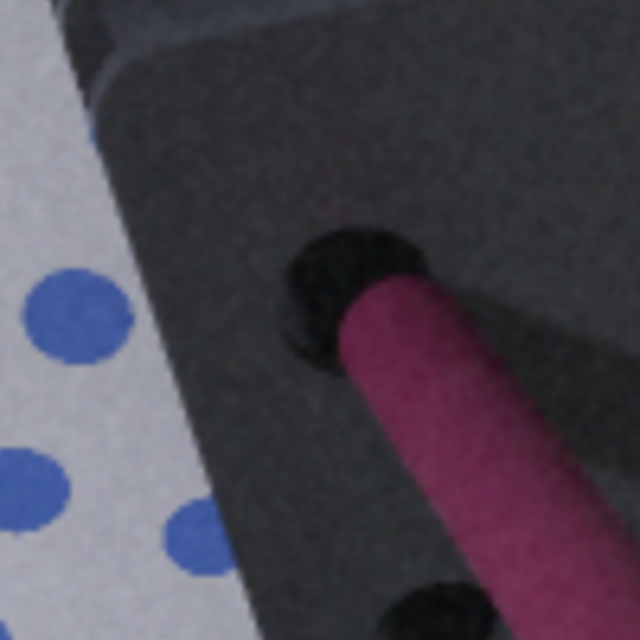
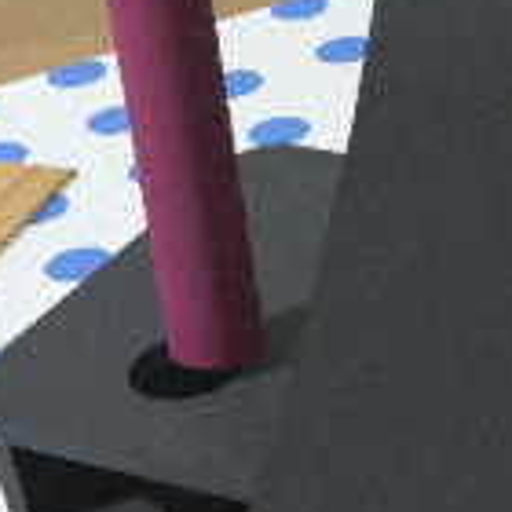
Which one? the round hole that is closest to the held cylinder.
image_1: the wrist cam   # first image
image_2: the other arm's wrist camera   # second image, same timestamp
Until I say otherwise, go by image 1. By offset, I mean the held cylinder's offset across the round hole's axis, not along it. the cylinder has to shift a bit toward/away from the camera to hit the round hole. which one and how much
toward, 3 mm
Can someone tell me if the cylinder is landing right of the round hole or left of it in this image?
It's landing right of it.
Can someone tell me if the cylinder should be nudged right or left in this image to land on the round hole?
It should be nudged left.
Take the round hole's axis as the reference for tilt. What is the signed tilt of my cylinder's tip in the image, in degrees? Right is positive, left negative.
-5°
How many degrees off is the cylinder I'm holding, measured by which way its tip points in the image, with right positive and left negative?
-5°
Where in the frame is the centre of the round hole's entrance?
(359, 303)
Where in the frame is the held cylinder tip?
(403, 338)
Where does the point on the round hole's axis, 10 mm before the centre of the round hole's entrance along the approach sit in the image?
(388, 366)
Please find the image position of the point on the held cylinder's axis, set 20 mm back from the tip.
(490, 464)
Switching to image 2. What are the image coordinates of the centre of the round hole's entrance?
(186, 366)
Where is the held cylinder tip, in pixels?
(218, 345)
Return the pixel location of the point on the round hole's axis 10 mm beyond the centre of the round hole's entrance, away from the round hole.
(168, 289)
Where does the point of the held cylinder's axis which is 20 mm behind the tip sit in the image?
(189, 179)
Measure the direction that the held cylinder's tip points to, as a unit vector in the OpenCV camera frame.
[0.03, 0.83, 0.55]
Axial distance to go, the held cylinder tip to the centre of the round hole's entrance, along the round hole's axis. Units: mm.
2 mm
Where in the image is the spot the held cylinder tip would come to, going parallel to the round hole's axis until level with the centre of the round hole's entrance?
(221, 358)
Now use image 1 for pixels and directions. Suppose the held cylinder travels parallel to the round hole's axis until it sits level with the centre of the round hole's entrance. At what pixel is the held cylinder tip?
(398, 327)
